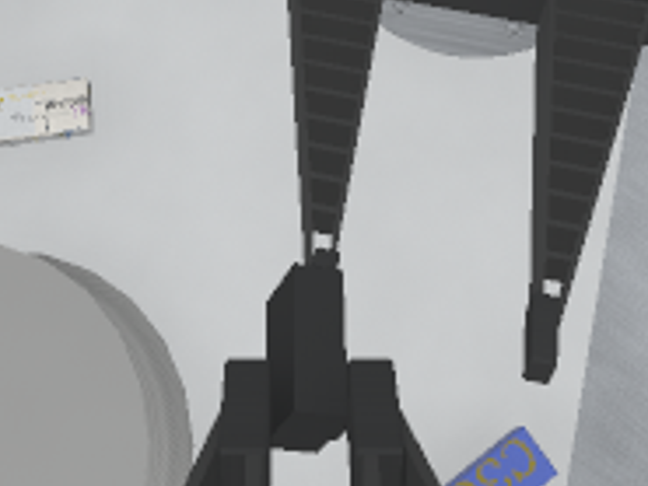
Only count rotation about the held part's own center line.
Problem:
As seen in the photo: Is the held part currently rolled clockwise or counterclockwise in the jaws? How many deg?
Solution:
18 degrees clockwise
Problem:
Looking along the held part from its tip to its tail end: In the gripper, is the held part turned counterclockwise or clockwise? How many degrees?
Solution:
18 degrees counterclockwise
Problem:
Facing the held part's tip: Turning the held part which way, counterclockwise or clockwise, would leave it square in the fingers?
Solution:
Clockwise
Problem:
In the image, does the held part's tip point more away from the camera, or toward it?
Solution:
Away
